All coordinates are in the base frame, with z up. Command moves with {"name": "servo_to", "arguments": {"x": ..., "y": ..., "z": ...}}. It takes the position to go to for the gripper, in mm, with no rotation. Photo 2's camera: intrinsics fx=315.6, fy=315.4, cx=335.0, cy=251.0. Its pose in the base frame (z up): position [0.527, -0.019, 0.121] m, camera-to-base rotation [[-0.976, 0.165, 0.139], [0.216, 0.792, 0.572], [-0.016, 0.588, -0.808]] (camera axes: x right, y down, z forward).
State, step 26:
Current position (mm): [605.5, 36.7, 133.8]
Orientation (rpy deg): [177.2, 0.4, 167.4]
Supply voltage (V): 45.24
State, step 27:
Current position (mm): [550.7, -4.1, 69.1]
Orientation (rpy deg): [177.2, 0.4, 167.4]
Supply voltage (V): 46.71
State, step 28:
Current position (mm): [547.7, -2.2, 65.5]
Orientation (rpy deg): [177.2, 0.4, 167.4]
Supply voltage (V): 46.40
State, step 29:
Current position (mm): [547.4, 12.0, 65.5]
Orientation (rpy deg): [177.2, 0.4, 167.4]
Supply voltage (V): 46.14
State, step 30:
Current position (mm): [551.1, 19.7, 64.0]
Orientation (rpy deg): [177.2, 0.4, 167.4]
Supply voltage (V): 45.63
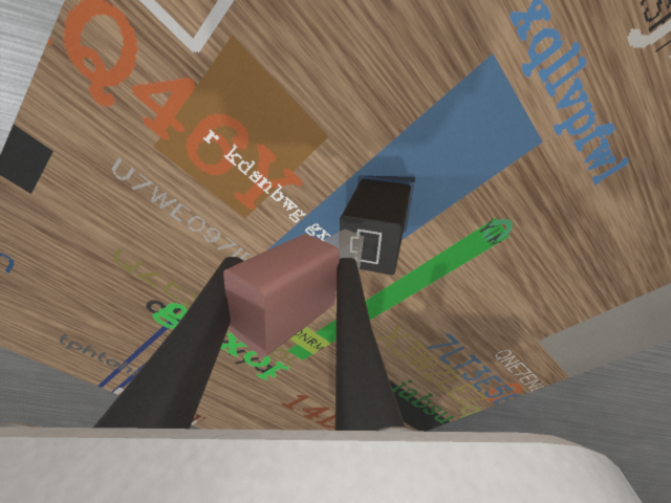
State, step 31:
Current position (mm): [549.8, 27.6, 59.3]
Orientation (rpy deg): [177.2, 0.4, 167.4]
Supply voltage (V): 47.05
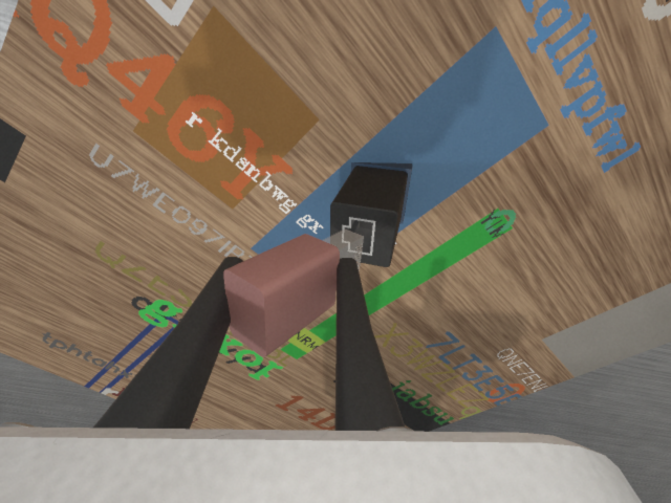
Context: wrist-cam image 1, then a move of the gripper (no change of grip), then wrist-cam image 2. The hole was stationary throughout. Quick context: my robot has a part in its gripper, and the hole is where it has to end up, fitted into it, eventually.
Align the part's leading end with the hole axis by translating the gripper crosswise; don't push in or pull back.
{"name": "servo_to", "arguments": {"x": 550.1, "y": 30.0, "z": 59.4}}

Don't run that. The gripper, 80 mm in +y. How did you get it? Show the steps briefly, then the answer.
Now at [549.8, 27.6, 59.3]
Move by [0.0, 80.0, 0.0]
x: 549.8 + 0.0 = 549.8
y: 27.6 + 80.0 = 107.6
z: 59.3 + 0.0 = 59.3
Answer: {"name": "servo_to", "arguments": {"x": 549.8, "y": 107.6, "z": 59.3}}
